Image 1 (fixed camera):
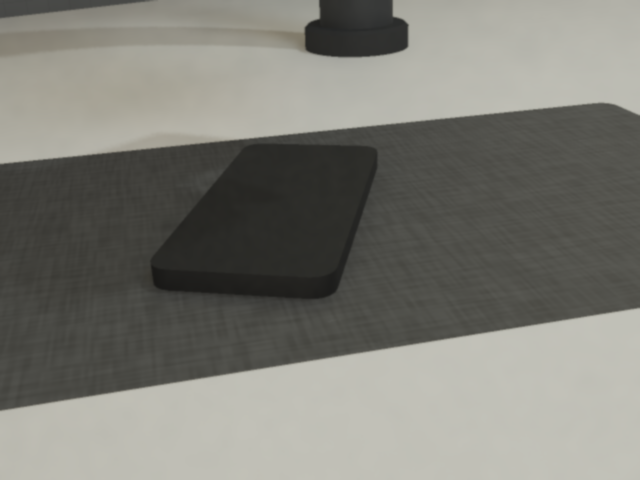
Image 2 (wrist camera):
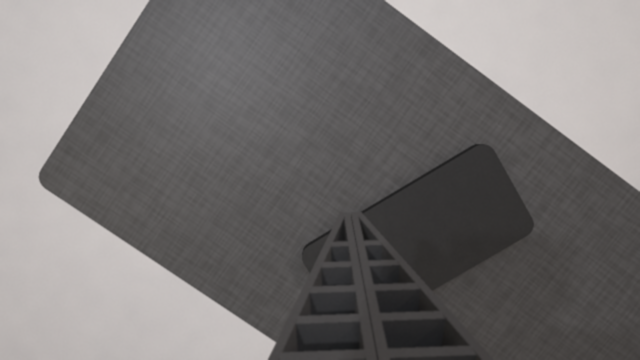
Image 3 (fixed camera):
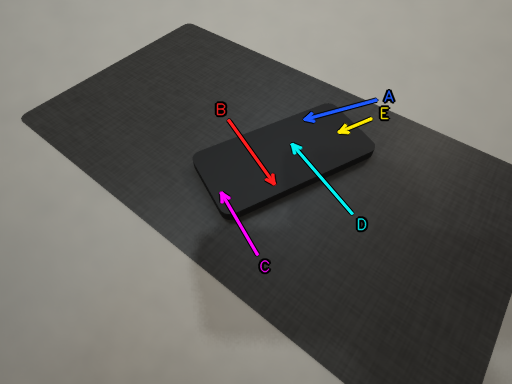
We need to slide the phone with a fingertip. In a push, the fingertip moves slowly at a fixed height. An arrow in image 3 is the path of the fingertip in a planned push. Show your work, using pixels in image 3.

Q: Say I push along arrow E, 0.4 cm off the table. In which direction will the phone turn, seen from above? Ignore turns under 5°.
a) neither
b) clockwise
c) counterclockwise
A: Center of mass: (284, 154)
Path: (371, 118) to (339, 131)
The line of the push goes through the center of mass.
That leaves almost no lever to turn it.
Answer: a
